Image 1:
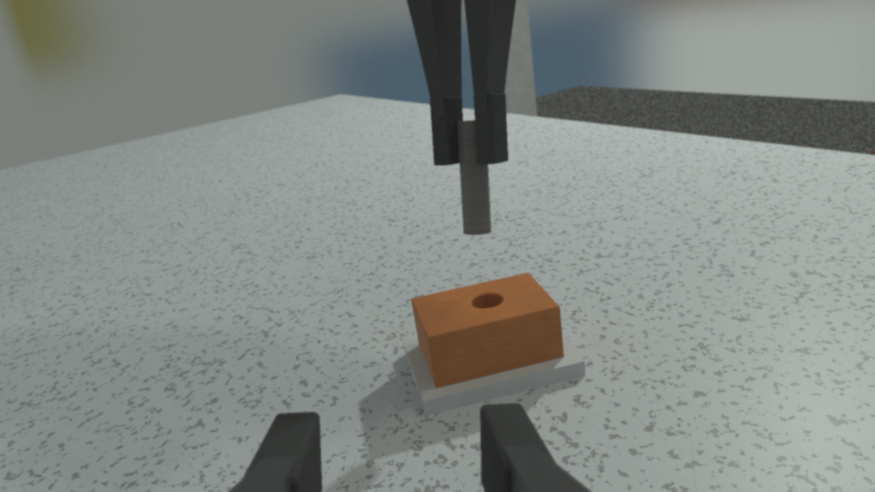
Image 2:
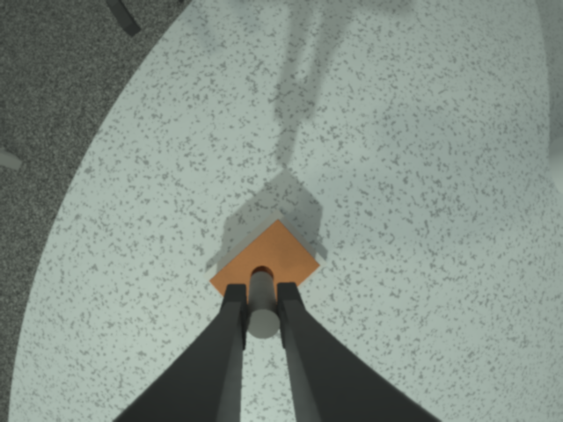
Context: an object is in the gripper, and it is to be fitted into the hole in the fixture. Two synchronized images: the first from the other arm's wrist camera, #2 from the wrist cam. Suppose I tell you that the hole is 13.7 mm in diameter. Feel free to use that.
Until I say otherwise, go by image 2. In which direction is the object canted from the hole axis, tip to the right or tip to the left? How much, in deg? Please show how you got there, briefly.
Tip at [261, 283]
30 mm back along its center line: [262, 307]
If it were straight, that would be at [259, 292]
The difference has a component of 2.3 px to the right
At about 2.59 px/mm, that's 2.3 / 2.59 = 0.9 mm
Its rear end leans asin(0.9 / 30) = 2° that way, so its tip points to the left
Answer: left, 2°
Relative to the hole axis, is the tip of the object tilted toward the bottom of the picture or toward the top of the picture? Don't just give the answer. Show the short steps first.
Tip at [261, 283]
30 mm back along its center line: [262, 307]
If it were straight, that would be at [259, 292]
The difference has a component of 14.9 px toward the bottom of the picture
At about 2.51 px/mm, that's 14.9 / 2.51 = 5.9 mm
Its rear end leans asin(5.9 / 30) = 11° that way, so its tip points toward the top of the picture
Answer: up
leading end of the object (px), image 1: [477, 232]
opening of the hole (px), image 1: [486, 300]
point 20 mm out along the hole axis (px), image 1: [481, 257]
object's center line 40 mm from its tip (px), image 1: [472, 133]
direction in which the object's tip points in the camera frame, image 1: [0.06, 0.98, 0.19]
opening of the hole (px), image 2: [262, 277]
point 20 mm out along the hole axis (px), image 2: [261, 281]
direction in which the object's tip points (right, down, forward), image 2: [-0.08, -0.08, 0.99]
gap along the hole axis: 31.4 mm
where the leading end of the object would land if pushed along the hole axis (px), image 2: [262, 276]
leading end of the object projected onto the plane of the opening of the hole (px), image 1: [486, 300]
